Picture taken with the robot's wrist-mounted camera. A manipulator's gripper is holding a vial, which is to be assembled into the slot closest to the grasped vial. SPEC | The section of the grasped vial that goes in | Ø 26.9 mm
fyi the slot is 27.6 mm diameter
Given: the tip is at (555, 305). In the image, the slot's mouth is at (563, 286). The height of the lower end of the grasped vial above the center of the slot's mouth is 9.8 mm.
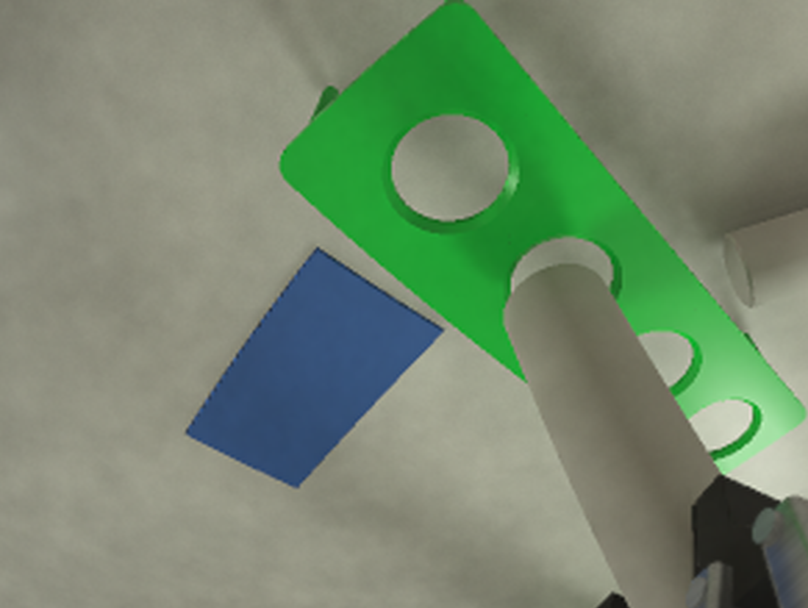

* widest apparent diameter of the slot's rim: 106 px
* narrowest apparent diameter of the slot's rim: 85 px
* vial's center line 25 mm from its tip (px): (590, 376)
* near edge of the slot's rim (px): (551, 243)
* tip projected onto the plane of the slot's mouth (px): (548, 283)
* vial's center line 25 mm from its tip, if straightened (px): (575, 374)

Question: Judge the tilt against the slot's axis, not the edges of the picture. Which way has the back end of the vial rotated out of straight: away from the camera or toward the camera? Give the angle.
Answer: Away from the camera, 5.3°

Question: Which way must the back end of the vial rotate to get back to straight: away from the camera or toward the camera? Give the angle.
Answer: Toward the camera, 5.3°

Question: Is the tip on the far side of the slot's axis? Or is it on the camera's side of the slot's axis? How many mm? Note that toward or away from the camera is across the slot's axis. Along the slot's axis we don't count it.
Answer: 2.5 mm to the camera's side

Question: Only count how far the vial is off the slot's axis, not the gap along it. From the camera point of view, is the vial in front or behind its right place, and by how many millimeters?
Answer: In front, 2.5 mm

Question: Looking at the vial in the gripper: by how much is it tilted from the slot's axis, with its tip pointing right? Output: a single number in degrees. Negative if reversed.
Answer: -6.7
